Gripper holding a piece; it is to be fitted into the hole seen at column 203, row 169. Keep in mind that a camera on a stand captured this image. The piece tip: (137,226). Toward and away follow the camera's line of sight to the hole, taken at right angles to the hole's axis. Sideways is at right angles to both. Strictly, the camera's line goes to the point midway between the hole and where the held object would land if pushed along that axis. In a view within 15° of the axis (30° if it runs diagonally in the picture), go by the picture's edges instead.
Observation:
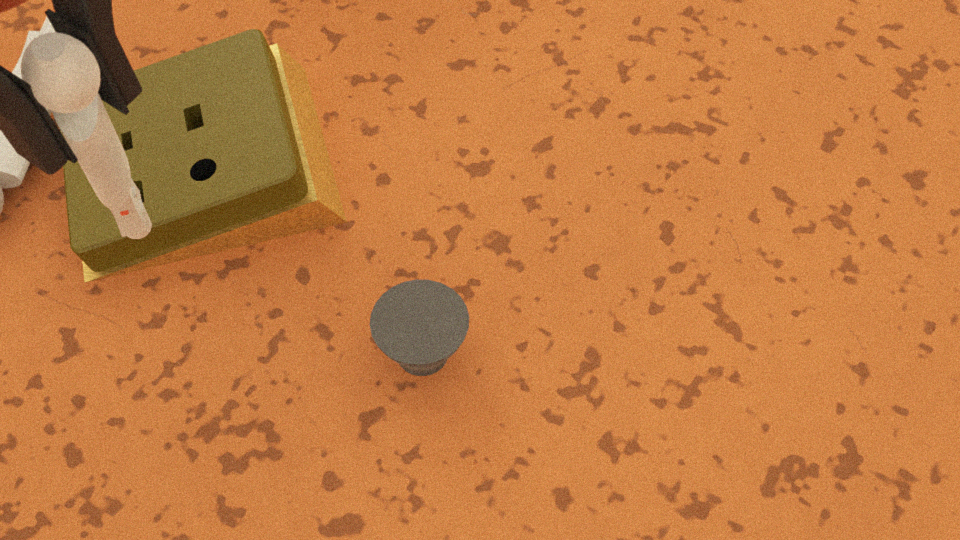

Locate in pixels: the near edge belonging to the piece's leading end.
(144,237)
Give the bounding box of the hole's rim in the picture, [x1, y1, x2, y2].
[189, 158, 216, 181]
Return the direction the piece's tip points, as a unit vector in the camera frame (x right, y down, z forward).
[-0.11, 0.35, 0.93]
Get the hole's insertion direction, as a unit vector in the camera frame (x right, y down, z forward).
[0.18, 0.51, 0.84]
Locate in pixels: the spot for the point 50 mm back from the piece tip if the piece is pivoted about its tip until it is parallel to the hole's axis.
(20,87)
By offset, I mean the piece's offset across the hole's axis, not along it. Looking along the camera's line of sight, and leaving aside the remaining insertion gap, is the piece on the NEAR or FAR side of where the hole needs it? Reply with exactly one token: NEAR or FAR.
NEAR
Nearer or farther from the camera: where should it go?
farther
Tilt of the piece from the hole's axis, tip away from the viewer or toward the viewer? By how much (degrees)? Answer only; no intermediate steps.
Away, 19 deg
